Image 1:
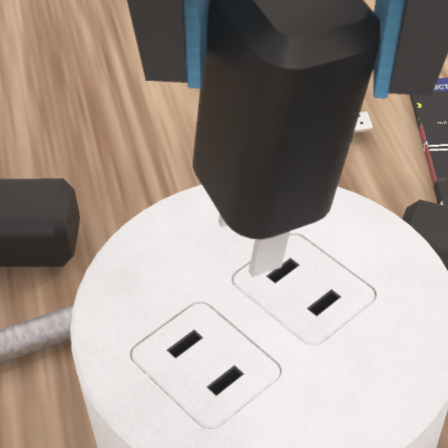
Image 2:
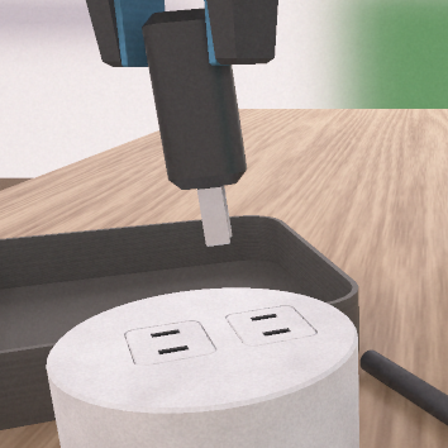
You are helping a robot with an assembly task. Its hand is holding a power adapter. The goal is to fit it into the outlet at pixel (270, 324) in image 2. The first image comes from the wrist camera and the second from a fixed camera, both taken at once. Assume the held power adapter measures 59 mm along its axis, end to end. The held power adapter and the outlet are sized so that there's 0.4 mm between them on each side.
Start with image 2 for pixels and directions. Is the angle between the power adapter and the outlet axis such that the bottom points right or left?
right
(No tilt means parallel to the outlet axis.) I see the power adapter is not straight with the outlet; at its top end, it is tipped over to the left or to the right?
It is tipped to the left.
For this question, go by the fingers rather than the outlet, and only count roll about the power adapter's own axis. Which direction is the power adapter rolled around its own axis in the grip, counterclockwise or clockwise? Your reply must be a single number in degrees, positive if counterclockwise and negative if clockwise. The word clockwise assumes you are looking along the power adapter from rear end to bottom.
32
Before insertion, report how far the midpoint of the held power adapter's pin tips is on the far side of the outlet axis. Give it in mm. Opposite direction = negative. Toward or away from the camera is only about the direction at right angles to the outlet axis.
-2.7
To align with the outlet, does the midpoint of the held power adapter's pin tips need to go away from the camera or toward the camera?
away
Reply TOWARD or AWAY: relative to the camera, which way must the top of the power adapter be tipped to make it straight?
TOWARD
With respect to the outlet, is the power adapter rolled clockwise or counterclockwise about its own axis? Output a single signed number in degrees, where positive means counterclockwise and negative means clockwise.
-16
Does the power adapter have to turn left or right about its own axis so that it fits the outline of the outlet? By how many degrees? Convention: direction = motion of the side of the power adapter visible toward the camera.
16° right
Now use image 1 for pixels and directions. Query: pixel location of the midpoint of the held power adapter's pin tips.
[249, 245]
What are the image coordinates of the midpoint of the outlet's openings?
[204, 361]
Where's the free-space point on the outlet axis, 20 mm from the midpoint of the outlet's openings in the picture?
[200, 302]
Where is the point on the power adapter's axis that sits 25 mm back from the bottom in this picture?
[266, 156]
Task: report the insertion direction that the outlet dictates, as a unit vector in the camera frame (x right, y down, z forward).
[0.04, 0.64, 0.77]
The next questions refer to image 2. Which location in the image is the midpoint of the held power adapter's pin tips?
[219, 241]
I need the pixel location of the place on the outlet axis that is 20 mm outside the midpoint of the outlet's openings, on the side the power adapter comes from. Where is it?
[266, 259]
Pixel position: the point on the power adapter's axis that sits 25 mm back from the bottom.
[205, 149]
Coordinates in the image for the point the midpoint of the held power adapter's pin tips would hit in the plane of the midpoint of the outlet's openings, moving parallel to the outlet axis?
[227, 331]
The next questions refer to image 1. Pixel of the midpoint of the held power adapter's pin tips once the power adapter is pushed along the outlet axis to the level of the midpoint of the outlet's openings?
[250, 328]
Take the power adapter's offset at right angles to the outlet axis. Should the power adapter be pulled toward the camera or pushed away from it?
pulled
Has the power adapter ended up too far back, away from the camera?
Yes
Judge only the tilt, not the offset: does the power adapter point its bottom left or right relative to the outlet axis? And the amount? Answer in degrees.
7° left
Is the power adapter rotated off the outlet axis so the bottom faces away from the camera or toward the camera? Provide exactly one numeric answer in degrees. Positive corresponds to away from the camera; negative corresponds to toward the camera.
4
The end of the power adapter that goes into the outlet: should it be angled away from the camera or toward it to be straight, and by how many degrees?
Toward the camera, 4°
